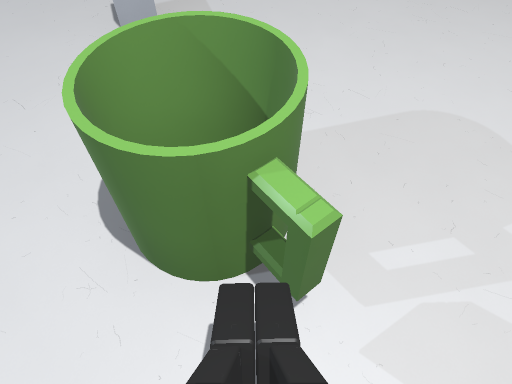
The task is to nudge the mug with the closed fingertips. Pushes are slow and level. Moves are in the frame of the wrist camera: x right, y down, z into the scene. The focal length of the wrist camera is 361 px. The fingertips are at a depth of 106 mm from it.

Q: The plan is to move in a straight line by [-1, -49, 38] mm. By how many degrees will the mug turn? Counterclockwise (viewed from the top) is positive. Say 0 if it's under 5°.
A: 17

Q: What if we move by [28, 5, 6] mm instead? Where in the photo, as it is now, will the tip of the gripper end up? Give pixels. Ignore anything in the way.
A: [343, 326]

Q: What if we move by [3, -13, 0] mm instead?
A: [266, 274]

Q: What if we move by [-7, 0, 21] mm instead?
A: [234, 297]
